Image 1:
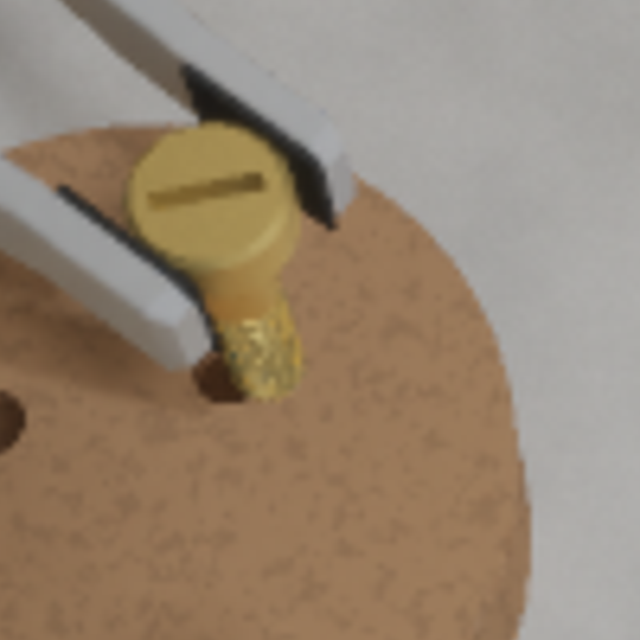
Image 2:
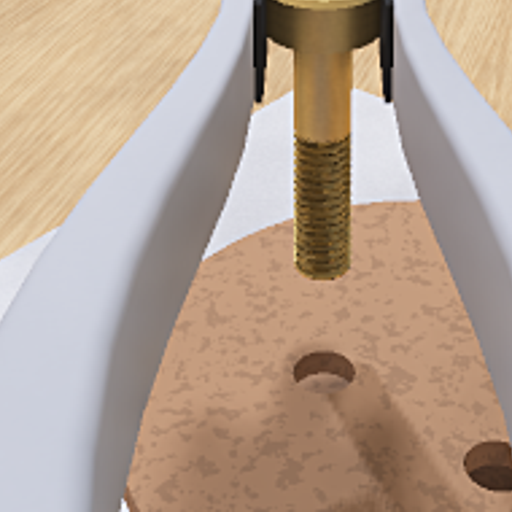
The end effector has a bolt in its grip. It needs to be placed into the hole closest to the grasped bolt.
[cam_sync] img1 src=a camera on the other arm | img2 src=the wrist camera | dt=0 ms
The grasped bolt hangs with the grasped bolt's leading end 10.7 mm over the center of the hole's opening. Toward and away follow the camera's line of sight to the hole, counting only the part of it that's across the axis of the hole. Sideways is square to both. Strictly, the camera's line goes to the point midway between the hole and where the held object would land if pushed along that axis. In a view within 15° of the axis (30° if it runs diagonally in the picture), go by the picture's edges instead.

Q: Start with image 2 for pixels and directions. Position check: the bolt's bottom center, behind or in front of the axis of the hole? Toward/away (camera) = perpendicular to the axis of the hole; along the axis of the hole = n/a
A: Behind

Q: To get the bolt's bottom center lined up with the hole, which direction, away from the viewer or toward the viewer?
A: Toward

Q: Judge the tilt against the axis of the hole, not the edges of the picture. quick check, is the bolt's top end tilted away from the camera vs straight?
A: yes
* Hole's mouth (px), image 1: [230, 370]
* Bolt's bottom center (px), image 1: [268, 368]
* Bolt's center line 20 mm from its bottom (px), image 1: [241, 289]
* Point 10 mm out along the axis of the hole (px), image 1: [214, 332]
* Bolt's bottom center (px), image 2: [322, 265]
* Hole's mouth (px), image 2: [324, 371]
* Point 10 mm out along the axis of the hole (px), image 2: [324, 306]
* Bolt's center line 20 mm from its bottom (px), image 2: [322, 130]
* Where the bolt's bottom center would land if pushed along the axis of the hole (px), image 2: [322, 333]
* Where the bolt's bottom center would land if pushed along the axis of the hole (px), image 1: [284, 408]

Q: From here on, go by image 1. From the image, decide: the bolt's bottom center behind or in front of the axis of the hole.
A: In front

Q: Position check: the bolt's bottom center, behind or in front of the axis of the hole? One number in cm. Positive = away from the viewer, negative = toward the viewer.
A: -0.7
